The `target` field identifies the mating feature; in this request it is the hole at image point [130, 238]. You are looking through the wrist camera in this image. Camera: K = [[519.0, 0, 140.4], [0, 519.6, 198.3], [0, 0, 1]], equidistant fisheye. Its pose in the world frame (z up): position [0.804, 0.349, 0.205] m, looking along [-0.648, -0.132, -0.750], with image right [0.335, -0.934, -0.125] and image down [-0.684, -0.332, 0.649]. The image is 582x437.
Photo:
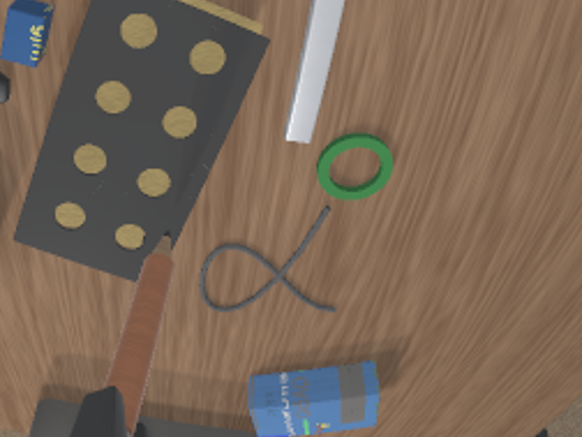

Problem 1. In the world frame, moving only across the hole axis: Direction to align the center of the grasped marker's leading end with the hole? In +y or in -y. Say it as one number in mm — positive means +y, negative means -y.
12.0
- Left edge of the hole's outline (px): (114, 237)
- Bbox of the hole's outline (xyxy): [114, 224, 146, 251]
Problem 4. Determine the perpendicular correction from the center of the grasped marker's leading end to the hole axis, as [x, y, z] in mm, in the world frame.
[-11.4, 12.0, 3.2]
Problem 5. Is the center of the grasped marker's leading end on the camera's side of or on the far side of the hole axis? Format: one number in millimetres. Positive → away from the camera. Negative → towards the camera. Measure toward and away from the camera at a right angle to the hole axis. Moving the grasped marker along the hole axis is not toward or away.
-7.1
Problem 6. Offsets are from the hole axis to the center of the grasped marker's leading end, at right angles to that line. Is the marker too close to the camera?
Yes.
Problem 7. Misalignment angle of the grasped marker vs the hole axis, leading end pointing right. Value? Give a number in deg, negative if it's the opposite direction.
10
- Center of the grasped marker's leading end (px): (168, 230)
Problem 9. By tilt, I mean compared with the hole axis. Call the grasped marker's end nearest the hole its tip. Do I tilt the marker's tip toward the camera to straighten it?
No.
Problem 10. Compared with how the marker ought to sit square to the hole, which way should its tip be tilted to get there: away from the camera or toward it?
Away from the camera
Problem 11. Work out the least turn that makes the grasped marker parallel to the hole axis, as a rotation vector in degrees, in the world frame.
[7, 9, -2]
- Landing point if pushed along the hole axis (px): (168, 224)
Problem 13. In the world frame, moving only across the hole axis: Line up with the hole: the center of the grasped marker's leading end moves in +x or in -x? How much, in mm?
-x, 11.4 mm
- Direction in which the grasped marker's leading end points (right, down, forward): [0.20, -0.52, 0.83]
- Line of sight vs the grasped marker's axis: 36°
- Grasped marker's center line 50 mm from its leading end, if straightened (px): (171, 309)
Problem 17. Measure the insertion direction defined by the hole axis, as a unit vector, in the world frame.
[-0.27, 0.00, -0.96]
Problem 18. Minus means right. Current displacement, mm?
-15.3 mm
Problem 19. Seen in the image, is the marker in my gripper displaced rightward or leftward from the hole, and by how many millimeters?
Rightward, 15.3 mm
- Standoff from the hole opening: 5.5 mm
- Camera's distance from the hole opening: 21.3 cm
